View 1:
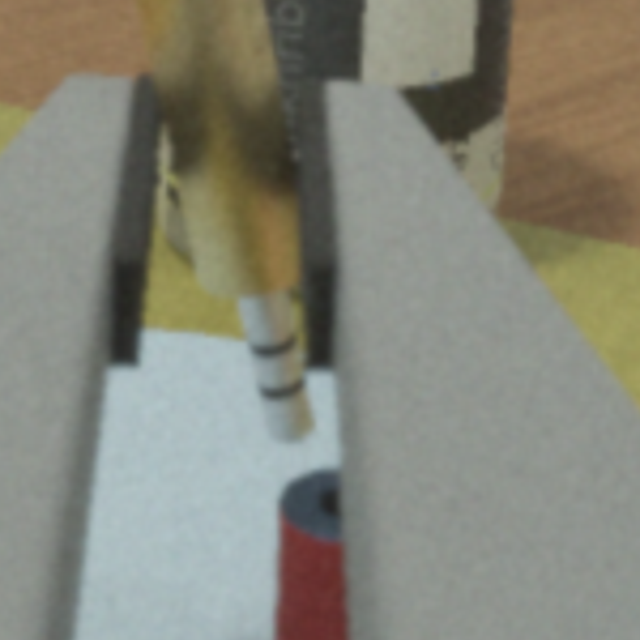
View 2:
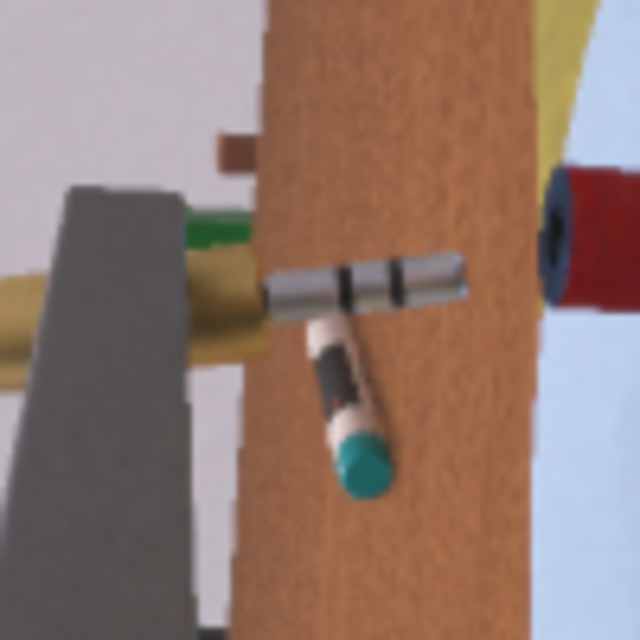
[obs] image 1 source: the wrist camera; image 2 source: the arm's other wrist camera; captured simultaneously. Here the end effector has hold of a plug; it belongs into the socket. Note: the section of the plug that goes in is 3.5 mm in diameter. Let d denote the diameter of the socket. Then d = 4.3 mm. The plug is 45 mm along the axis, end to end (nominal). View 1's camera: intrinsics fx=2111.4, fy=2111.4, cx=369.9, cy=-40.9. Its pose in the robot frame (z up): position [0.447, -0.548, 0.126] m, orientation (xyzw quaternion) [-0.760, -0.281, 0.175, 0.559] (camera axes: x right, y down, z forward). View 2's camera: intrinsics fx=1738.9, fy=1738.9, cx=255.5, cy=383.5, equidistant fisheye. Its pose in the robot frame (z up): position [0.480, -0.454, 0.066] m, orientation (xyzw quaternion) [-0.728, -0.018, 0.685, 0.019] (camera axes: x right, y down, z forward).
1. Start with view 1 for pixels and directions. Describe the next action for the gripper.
Swing the plug's tail end 12° to the right and 3° further from the camera, pivoting on its tip. Shift the plug 4 mm to the right. Then slide it straight in.
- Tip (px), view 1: (293, 435)
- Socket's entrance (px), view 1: (346, 503)
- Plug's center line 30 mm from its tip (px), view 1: (211, 59)
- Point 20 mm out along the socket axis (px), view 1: (359, 255)
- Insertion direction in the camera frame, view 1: [-0.05, 0.95, 0.31]
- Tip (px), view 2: (463, 274)
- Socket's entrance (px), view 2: (555, 236)
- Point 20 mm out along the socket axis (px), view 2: (260, 217)
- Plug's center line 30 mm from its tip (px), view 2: (36, 331)
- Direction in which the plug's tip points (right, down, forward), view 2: [0.99, -0.13, -0.07]
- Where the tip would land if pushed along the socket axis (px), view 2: (543, 279)
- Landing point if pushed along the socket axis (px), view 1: (290, 503)

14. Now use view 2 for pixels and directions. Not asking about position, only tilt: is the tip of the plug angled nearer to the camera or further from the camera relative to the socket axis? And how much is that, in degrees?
Nearer, 7°

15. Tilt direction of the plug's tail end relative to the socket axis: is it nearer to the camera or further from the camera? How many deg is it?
Further, 7°
